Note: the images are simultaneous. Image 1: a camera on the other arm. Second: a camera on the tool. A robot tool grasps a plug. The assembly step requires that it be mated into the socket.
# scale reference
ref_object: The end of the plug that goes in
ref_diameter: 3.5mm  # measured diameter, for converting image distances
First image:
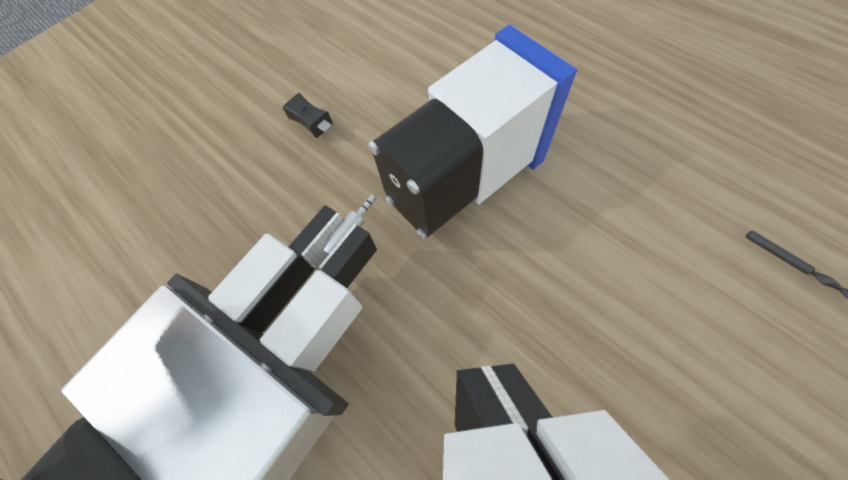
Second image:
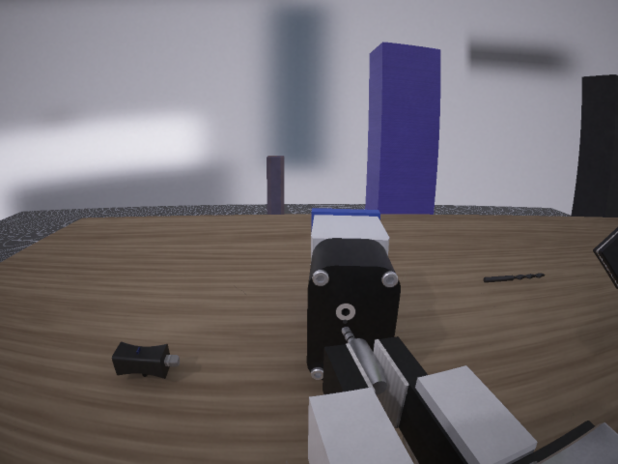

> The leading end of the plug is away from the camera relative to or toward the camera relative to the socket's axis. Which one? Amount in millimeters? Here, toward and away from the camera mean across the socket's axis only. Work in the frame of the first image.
1 mm away
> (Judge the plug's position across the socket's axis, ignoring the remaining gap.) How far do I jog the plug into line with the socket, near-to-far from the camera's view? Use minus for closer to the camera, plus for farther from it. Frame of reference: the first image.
-1 mm
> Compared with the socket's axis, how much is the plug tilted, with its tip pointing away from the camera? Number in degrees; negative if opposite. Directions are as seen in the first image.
7.5
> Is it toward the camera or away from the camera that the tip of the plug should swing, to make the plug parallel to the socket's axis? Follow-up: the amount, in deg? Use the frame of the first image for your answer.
7.5° toward
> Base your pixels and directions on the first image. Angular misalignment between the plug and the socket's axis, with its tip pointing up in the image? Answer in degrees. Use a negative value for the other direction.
12.6
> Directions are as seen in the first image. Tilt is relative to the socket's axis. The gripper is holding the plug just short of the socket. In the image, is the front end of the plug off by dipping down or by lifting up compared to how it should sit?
up
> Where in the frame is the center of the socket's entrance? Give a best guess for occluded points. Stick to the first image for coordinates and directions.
(394, 180)
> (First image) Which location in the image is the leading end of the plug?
(374, 195)
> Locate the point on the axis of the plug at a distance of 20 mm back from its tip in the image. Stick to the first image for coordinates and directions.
(349, 226)
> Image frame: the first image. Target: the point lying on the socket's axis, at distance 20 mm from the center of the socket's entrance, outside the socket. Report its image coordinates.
(363, 204)
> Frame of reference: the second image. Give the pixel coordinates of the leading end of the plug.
(345, 329)
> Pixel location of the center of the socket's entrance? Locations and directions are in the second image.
(345, 312)
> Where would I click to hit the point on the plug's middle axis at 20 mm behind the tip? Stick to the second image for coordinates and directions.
(361, 358)
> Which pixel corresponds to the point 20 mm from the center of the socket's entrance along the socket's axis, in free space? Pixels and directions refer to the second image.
(347, 337)
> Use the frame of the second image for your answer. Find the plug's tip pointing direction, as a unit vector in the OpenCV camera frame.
[-0.20, -0.28, 0.94]
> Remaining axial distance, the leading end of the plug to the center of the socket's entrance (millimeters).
13 mm
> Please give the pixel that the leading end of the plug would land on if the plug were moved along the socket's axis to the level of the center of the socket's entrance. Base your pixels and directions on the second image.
(344, 313)
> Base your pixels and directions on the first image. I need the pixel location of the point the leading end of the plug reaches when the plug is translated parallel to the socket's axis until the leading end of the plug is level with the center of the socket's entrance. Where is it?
(394, 181)
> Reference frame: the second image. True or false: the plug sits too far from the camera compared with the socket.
True
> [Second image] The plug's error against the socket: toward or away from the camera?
Away
